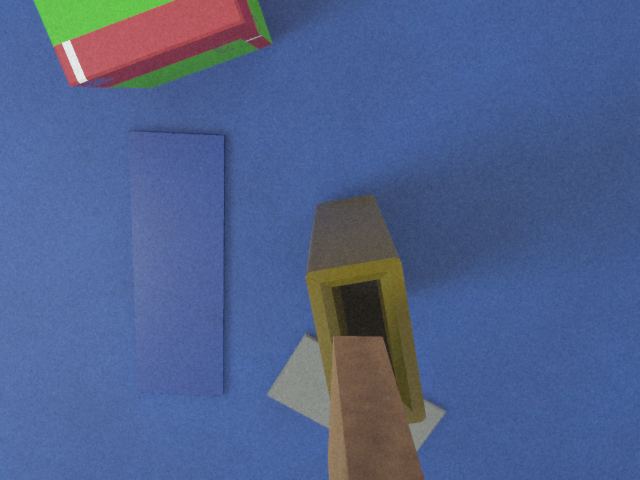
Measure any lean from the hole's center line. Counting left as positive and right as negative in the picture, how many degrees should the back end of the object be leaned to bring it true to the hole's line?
2°

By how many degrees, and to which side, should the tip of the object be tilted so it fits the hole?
2° to the right

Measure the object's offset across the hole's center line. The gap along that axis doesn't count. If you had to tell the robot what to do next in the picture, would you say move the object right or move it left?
I'd say move it right.

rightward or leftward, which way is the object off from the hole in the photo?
leftward

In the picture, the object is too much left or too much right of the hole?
Too much left

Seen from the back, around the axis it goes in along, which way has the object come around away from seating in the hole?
Clockwise

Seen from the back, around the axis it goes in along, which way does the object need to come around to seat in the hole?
Counterclockwise

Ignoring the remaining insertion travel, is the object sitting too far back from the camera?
Yes.

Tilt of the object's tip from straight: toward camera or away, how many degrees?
Toward, 2°
